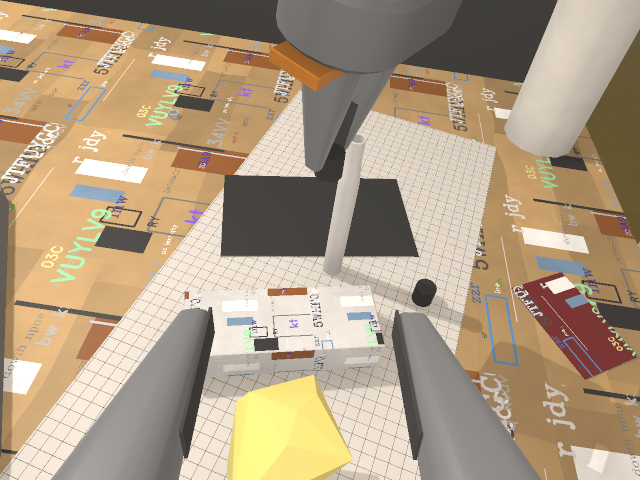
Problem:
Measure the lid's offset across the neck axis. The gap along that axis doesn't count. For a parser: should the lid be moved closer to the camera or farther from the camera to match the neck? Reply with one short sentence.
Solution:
It should be moved farther from the camera.
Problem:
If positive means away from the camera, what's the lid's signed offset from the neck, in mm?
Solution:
-42.5 mm
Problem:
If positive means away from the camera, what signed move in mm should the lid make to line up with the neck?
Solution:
+42.5 mm
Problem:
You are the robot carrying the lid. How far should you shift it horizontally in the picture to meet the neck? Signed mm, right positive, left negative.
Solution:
+13.4 mm
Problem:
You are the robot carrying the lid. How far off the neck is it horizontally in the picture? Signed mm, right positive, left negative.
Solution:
-13.4 mm
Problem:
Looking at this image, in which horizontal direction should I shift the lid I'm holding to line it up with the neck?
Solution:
To the right.
